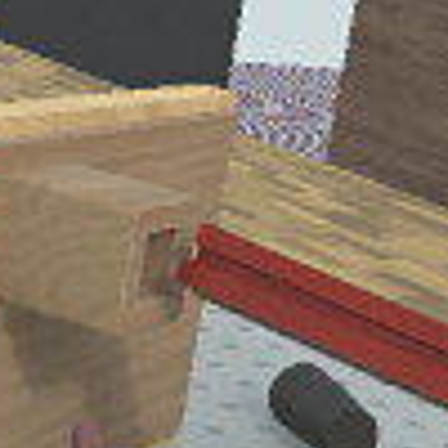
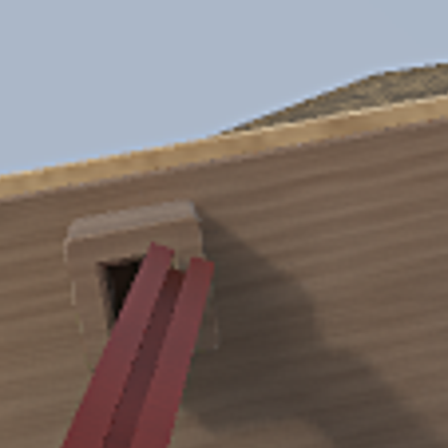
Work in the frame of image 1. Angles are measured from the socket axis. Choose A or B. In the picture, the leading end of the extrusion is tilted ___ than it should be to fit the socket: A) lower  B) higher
B
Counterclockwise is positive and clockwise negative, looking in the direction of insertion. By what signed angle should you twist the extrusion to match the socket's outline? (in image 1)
+28°
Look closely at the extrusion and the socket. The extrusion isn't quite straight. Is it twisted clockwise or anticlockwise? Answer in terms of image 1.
clockwise
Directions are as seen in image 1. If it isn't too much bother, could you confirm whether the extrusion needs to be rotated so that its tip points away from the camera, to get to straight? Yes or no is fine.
No
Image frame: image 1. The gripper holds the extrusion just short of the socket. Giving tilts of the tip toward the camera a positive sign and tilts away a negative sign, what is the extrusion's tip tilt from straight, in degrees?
-6°
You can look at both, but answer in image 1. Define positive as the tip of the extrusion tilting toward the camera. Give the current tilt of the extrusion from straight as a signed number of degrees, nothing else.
-6
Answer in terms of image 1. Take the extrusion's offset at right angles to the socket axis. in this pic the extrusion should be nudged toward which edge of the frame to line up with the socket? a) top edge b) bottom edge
b
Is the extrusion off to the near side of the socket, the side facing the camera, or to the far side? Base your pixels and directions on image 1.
far
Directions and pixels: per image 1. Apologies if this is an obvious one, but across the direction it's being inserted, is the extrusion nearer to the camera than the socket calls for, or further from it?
further
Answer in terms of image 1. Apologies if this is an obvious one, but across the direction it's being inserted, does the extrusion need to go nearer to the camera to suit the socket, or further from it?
nearer
